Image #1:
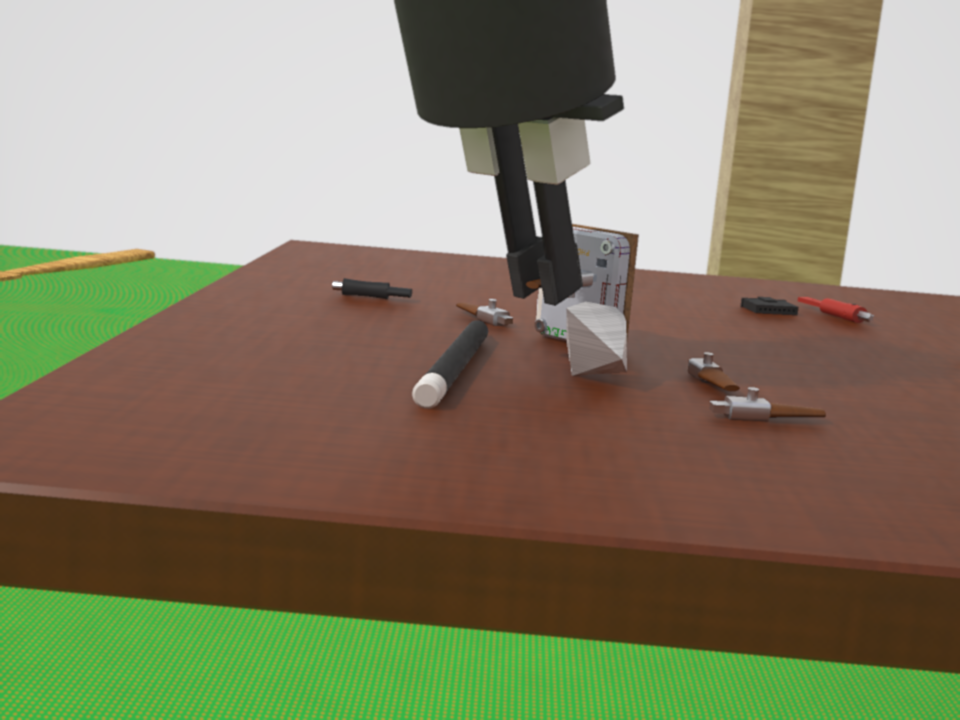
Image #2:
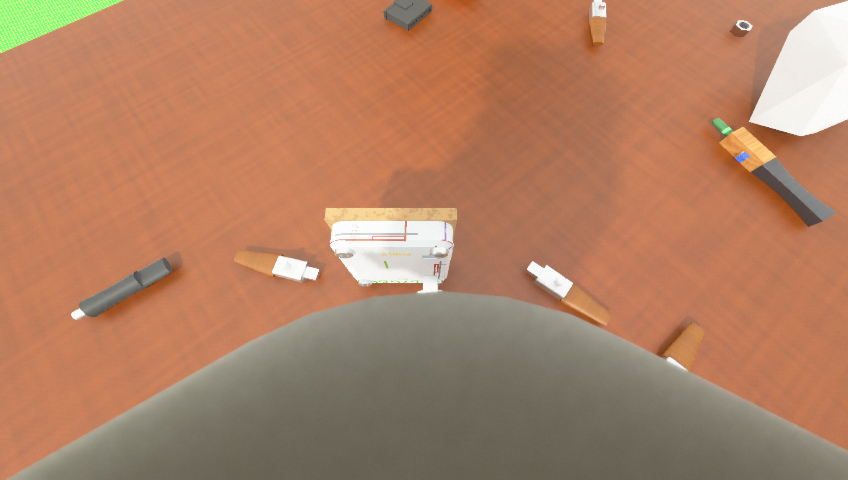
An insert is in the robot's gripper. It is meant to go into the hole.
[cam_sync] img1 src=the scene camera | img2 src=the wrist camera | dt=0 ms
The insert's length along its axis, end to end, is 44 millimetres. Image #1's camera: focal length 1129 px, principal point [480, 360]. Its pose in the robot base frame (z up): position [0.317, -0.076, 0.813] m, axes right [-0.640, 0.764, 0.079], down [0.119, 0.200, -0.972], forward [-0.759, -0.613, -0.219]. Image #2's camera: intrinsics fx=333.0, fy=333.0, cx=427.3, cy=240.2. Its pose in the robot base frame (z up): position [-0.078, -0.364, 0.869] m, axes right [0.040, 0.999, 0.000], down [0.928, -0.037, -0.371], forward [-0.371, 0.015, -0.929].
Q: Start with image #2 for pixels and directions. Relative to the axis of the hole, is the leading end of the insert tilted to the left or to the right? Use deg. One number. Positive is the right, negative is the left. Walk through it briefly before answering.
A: Leading end at [430, 276]
10 mm back along its center line: [430, 301]
If it were straight, that would be at [430, 301]
The difference has a component of 0.3 px to the right
At about 2.59 px/mm, that's 0.3 / 2.59 = 0.1 mm
Its tail end leans asin(0.1 / 10) = 1° that way, so its leading end points to the left
Answer: -1
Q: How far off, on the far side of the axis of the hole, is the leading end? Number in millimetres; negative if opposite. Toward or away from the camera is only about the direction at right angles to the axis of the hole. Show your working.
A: Image #2: leading end at [430, 276], hole at [430, 257]
Image #1: leading end at [592, 276], hole at [601, 263]
Let g be the gap along the axis, d the offset away from image #2's camera, and s the offset to the right in image #2
s ≈ -0.1 mm
In image #2 it looks 7.6 mm out along the axis: 0.95 g + 0.32 d = 7.6
In image #1 it looks 5.9 mm across the axis (down is positive): 0.98 d + 0.21 s = 5.9
Solving: g = 6.0 mm, d = 6.0 mm
Answer: 6.0
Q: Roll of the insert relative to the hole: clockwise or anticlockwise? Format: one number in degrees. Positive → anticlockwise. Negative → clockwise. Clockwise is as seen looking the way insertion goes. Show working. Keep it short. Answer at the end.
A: Across its leading end, its midline runs from [423, 276] to [436, 276]
Matched to the hole, that would run from [423, 276] to [436, 276]
So it's rolled about 0°
Answer: 0
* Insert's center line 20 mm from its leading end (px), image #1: [565, 280]
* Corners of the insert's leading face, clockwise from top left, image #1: [587, 272], [597, 274], [596, 281], [587, 279]
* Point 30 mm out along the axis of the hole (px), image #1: [561, 266]
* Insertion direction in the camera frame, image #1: [0.67, -0.11, 0.73]
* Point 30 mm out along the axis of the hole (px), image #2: [430, 337]
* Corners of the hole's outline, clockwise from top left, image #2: [422, 255], [437, 255], [437, 258], [422, 258]
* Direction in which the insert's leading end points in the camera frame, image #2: [-0.01, -0.94, 0.35]
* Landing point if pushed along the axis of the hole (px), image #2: [430, 262]
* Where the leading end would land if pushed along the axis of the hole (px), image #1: [599, 276]
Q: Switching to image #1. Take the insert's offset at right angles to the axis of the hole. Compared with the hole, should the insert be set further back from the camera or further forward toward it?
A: Further forward
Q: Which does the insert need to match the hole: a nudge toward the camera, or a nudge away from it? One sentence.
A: It needs a nudge toward the camera.
